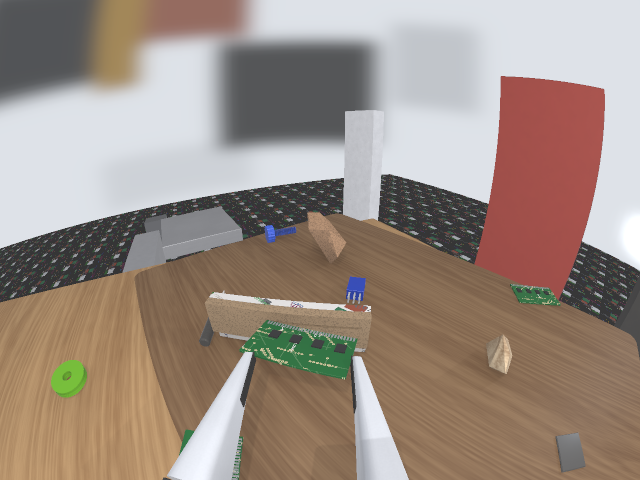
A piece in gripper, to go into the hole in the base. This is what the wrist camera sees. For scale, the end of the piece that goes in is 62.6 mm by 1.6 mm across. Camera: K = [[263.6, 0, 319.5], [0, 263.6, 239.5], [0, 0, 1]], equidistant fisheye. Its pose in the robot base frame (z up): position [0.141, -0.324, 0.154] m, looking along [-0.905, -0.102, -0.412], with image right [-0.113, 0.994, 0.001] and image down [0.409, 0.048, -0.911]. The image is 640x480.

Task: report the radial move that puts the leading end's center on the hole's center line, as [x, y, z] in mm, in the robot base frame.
[0.0, 1.7, -0.8]
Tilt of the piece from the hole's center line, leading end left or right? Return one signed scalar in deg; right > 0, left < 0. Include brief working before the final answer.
Leading end at (310, 330)
30 mm back along its center line: (293, 358)
If it were straight, that would be at (302, 365)
The difference has a component of 10.6 px left
At about 1.78 px/mm, that's 10.6 / 1.78 = 6.0 mm
Its rear end leans asin(6.0 / 30) = 12° that way, so its leading end points right
=> 12
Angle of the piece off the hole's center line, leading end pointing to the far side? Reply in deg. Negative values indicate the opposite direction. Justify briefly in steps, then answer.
Leading end at (310, 330)
30 mm back along its center line: (293, 358)
If it were straight, that would be at (302, 365)
The difference has a component of 4.1 px to the near side
At about 1.06 px/mm, that's 4.1 / 1.06 = 3.9 mm
Its rear end leans asin(3.9 / 30) = 7° that way, so its leading end points to the far side
=> 7
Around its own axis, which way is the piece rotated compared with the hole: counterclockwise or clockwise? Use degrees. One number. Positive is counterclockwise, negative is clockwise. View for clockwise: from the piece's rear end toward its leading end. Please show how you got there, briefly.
Across its leading end, its midline runs from (268, 320) to (356, 339)
Matched to the hole, that would run from (268, 321) to (356, 338)
So it's rolled about 0°
=> 0
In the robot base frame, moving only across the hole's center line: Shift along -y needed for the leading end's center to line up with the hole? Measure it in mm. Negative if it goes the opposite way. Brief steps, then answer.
Move right ≈ 1.8 mm, along [0.00, 0.99, -0.16]
Move to the far side ≈ 0.6 mm, along [0.00, -0.16, -0.99]
y: 1.8 × 0.99 + 0.6 × -0.16 = 1.7 mm
=> -1.7
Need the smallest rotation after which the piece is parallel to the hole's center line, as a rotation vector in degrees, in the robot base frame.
[0, 9, 10]
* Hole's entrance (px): (313, 325)
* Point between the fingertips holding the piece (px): (302, 359)
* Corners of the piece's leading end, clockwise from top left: (268, 319), (356, 338), (355, 340), (268, 321)
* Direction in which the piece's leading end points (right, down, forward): [0.28, -0.24, 0.93]
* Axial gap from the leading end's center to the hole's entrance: 5.8 mm
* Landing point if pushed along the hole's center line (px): (311, 324)
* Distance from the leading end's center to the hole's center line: 1.9 mm
